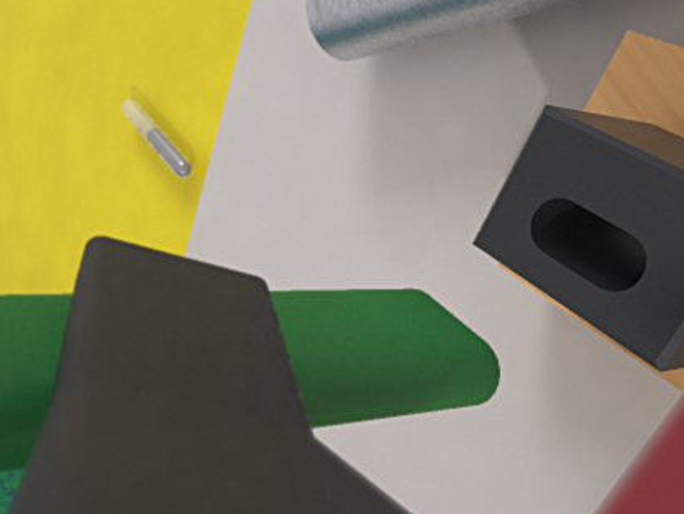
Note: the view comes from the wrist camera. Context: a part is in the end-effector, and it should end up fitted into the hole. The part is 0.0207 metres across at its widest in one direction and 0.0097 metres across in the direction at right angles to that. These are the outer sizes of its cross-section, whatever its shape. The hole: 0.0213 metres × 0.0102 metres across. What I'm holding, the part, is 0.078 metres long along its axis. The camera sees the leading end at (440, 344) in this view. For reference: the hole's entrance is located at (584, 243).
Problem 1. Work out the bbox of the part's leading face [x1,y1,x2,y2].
[389, 289, 500, 405]

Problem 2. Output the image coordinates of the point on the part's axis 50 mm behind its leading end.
(128, 367)

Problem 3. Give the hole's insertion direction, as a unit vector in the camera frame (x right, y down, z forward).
[0.83, -0.01, 0.56]

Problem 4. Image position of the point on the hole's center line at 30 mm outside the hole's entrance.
(476, 243)

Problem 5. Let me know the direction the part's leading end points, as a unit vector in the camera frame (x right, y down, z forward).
[0.85, 0.01, 0.53]

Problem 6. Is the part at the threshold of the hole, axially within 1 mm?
no

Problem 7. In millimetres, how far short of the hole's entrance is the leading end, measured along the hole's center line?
39 mm

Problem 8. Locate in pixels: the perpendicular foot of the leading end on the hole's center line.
(437, 243)

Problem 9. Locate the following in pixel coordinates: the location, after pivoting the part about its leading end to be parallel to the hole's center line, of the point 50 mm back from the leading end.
(136, 379)

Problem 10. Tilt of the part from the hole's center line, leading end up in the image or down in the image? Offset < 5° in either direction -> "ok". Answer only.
ok

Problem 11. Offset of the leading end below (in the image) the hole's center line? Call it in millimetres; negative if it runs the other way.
+14

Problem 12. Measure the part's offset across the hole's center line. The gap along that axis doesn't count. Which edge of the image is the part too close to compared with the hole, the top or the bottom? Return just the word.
bottom

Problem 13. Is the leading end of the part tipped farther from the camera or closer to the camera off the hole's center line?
closer

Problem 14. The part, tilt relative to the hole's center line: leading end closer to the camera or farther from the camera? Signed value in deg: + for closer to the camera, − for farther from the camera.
+1.9

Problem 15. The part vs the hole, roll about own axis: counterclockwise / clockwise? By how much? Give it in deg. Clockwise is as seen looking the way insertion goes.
clockwise, 0.2°
